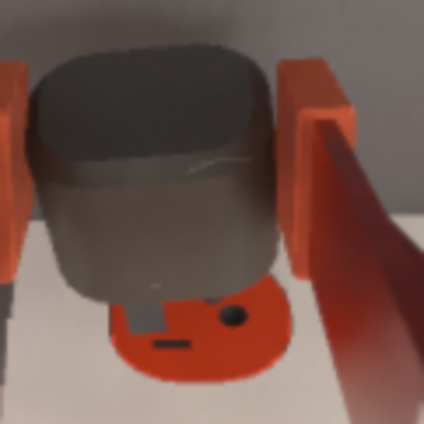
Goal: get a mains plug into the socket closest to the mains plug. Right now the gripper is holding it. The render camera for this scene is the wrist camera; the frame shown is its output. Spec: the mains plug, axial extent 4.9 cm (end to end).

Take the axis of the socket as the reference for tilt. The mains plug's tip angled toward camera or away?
away

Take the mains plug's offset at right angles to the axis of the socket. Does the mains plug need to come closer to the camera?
No.

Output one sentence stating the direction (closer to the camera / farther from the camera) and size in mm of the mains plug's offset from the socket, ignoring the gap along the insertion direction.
The mains plug is 3.3 mm closer to the camera.

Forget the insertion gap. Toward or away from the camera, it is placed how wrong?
Too much toward the camera

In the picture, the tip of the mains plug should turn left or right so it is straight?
left

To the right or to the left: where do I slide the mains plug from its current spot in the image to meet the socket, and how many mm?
To the right, 3.9 mm

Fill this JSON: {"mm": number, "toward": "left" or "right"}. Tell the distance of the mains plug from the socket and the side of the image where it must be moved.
{"mm": 3.9, "toward": "right"}

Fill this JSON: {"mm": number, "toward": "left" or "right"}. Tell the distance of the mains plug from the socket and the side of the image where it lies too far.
{"mm": 3.9, "toward": "left"}
